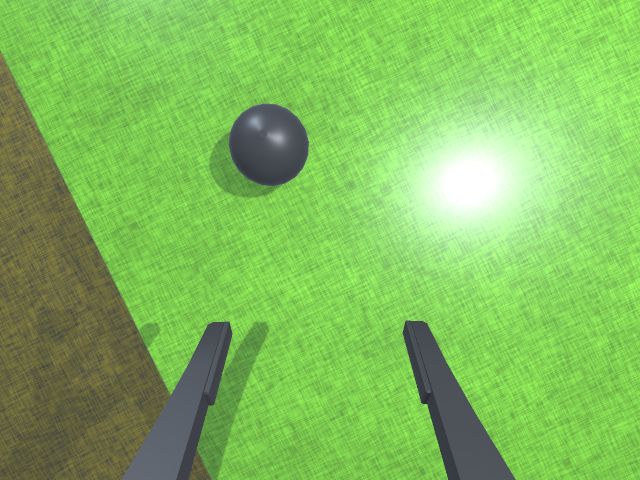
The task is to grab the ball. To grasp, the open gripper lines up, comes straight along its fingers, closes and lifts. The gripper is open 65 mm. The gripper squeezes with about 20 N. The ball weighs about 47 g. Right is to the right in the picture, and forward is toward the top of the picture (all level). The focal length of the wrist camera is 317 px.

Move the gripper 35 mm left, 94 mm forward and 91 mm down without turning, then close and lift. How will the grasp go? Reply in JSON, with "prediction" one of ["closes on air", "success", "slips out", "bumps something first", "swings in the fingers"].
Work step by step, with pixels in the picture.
Open fingertips: (215, 146) and (313, 145)
Their height above the table: 32 mm
Way in: clear.
The fingers overlap it by 21 mm from their tips.
Width at the pads: 51 mm
Once gripped, the pads press on it about 15° from head-on.
Weight: about 47 g
Center of mass: (269, 146)
The pads can hold that.
Answer: {"prediction": "success"}

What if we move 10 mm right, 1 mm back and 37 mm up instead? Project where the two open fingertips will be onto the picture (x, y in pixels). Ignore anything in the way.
(231, 372) and (480, 370)
